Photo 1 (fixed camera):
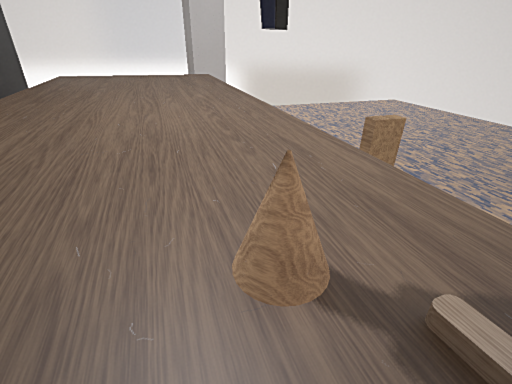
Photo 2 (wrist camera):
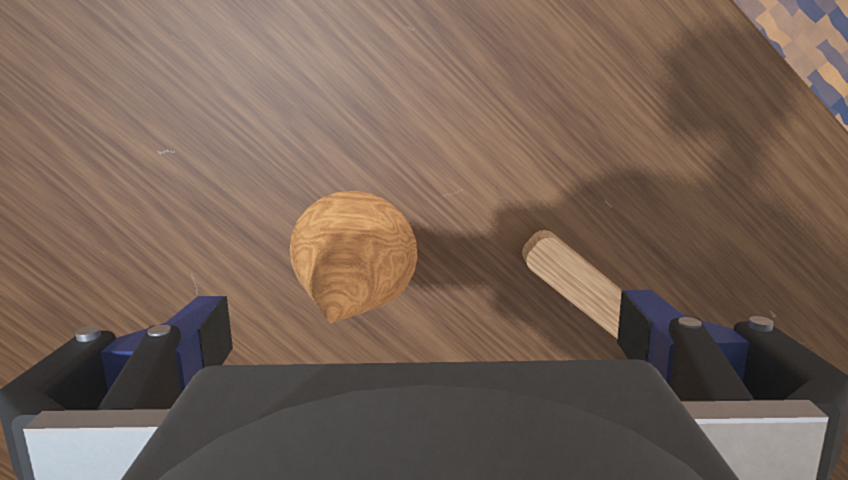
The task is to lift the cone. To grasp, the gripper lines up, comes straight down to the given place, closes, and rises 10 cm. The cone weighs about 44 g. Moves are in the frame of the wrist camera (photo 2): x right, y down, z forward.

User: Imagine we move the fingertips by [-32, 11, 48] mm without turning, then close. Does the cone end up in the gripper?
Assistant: No
